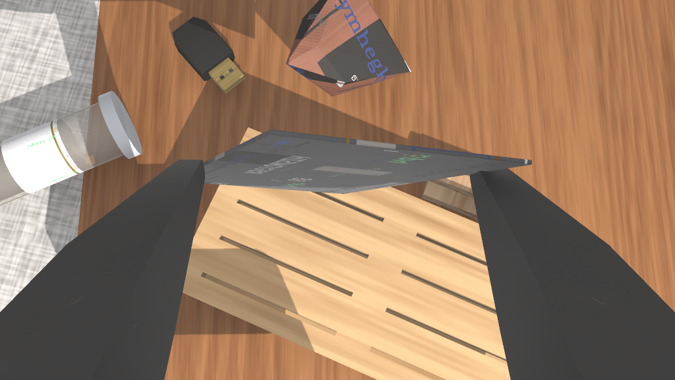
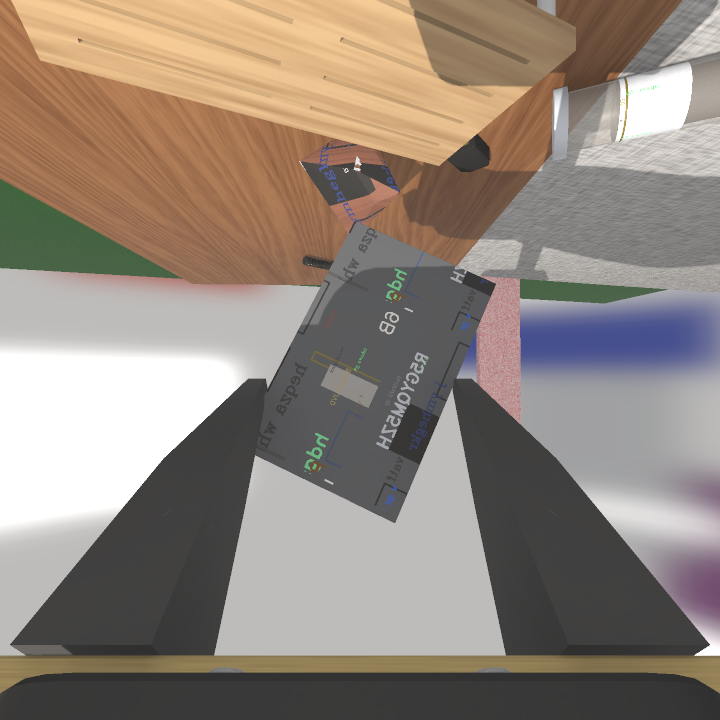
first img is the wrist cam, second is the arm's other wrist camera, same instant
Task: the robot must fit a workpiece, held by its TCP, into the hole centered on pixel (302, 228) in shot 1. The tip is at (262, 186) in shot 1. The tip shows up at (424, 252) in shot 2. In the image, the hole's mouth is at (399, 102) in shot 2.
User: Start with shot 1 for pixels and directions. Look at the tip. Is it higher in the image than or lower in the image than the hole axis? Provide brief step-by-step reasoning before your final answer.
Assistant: Tip at (262, 186), hole at (302, 228)
Gap along the axis ≈ 51.6 mm
Pushed straight in, it lands at (277, 219)
Its miss has a component of 8.8 px up in the image
Scale that way ≈ 2.57 px/mm
Offset = 8.8 / 2.57 = 3.4 mm
Answer: Higher

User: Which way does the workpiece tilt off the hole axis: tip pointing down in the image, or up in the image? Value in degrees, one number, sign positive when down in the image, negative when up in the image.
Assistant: -8

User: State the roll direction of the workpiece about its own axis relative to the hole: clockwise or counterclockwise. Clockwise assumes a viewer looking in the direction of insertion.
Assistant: Counterclockwise
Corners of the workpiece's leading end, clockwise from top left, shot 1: (177, 178), (339, 190), (339, 193), (176, 181)
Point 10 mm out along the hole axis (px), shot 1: (300, 223)
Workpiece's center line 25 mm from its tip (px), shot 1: (292, 179)
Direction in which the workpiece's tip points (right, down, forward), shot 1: [-0.42, 0.07, 0.90]
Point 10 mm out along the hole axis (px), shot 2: (398, 130)
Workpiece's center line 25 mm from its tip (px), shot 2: (395, 314)
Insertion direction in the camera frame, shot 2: [0.01, -1.00, 0.04]
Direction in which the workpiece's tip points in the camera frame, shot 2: [0.42, -0.89, 0.19]
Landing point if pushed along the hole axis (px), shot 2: (425, 109)

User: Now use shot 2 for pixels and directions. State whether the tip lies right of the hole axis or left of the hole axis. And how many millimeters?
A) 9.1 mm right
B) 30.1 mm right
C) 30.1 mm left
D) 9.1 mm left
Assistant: A
